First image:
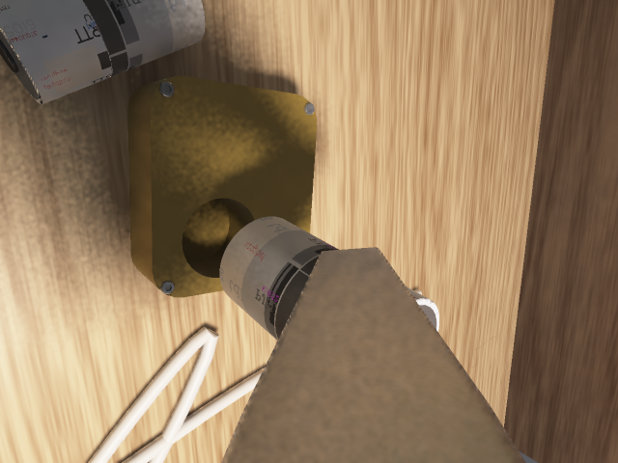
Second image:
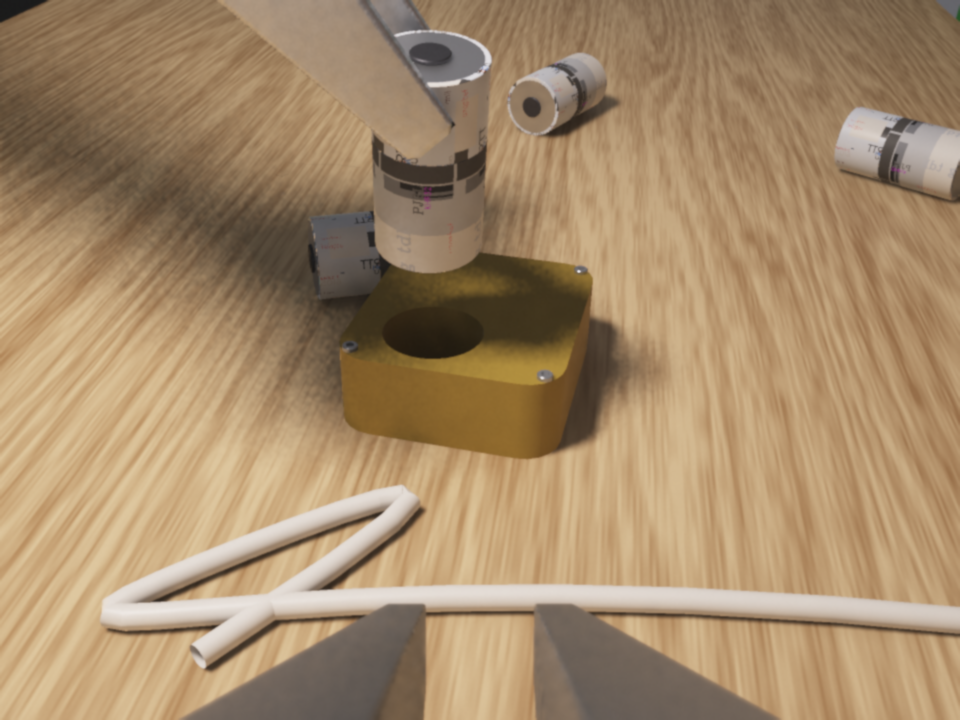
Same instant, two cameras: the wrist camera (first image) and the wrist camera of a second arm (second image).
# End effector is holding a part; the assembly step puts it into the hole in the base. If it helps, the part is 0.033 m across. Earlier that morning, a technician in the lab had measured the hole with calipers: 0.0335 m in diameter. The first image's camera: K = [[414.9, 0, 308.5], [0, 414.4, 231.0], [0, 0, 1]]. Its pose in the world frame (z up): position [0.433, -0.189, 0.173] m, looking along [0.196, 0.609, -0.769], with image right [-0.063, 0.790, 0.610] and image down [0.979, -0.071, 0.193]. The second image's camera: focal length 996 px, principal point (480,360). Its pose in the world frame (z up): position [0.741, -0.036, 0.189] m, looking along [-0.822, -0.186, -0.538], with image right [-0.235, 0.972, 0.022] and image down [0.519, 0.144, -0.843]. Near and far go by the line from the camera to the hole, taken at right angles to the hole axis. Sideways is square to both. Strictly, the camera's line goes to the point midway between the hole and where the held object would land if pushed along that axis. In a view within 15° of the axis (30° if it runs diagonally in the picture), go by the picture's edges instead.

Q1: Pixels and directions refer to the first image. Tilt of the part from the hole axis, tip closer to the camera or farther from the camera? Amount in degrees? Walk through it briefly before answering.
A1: If it were straight, the part would be seen about 35° from end-on
It's seen about 43° from end-on
Its tail end leans 43 - 35 = 8° farther from the camera, so its tip points closer to the camera
Answer: closer, 8°
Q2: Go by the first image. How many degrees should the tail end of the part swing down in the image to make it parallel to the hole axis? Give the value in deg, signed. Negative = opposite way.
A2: -7
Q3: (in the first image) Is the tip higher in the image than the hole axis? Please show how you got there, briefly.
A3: Tip at (261,260), hole at (221,238)
Gap along the axis ≈ 33.0 mm
Pushed straight in, it lands at (219,240)
Its miss has a component of 3.1 px down in the image
Scale that way ≈ 2.46 px/mm
Offset = 3.1 / 2.46 = 1.3 mm
Answer: no
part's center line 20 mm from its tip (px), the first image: (297,286)
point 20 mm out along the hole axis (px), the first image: (245,249)
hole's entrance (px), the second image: (433,331)
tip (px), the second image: (428,241)
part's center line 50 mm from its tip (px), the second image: (430,93)
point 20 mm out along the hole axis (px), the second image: (432,277)
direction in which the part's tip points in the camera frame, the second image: [-0.04, 0.73, 0.68]
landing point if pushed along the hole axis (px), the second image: (429,332)
